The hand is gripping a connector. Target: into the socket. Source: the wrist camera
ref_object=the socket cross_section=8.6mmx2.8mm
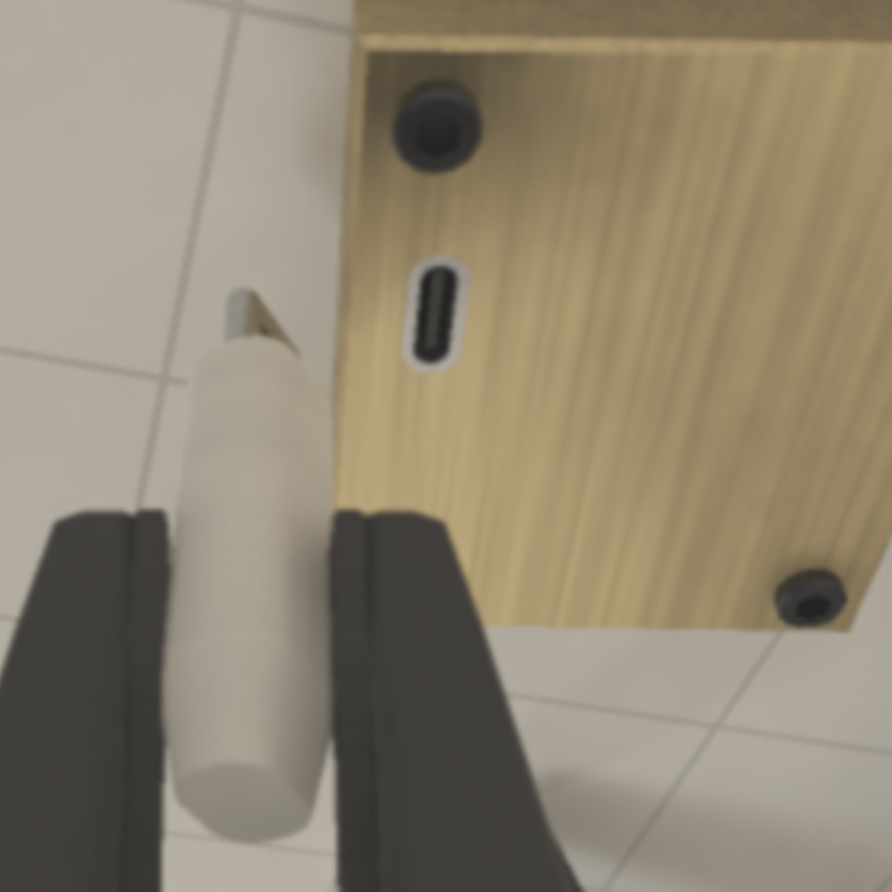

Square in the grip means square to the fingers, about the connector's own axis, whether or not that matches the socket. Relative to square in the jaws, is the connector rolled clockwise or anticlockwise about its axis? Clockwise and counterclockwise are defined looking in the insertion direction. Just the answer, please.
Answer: anticlockwise

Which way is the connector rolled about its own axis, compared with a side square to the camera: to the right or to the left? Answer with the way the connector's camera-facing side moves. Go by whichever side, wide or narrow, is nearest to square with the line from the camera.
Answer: left

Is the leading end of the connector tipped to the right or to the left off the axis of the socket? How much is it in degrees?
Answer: right, 1.2 degrees

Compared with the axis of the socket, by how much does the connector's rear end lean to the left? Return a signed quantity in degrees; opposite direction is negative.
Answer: +1.2

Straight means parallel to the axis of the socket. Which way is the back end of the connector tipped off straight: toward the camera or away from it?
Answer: The back end is tipped away from the camera.

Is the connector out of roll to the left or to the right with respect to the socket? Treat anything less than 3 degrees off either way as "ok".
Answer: left

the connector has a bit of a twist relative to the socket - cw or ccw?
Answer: ccw

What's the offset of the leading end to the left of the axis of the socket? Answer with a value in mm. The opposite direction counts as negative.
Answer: +12.5

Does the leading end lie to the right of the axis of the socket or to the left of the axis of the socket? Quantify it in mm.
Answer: left, 12.5 mm
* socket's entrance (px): [435, 315]
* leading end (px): [263, 327]
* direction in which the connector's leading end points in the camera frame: [0.03, -0.79, 0.62]
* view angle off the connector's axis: 39.9 degrees
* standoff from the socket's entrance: 1.1 mm
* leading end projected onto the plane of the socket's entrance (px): [264, 318]
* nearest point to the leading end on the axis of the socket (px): [436, 325]
